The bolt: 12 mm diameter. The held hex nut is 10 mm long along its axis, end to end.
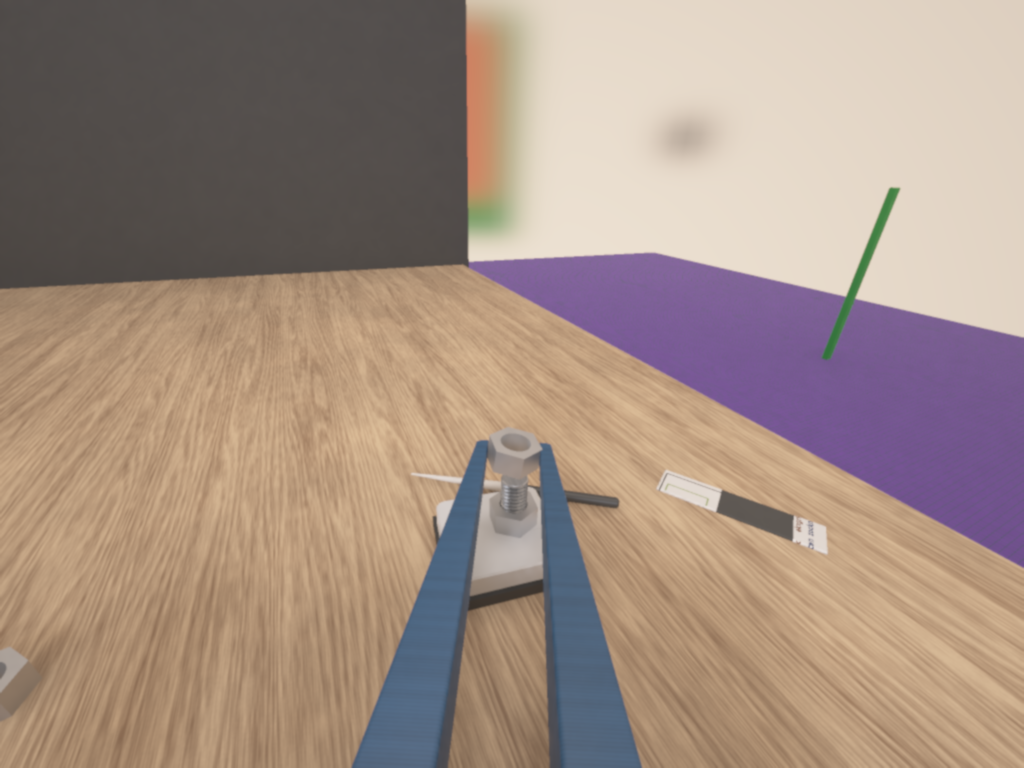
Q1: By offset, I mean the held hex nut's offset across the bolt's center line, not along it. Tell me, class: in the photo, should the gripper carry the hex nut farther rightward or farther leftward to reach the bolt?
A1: It should carry it farther rightward.
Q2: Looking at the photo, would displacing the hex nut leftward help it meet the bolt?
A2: No
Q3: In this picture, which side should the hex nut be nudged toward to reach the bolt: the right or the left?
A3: It should be nudged toward the right.
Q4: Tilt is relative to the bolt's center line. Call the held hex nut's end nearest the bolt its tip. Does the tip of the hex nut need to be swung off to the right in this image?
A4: Yes.
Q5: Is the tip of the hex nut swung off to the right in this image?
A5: No.
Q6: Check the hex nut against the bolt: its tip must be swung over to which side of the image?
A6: Right
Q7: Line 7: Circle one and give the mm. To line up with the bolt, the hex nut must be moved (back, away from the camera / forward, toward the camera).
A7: Back, away from the camera, 2.6 mm
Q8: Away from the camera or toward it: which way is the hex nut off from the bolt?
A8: toward
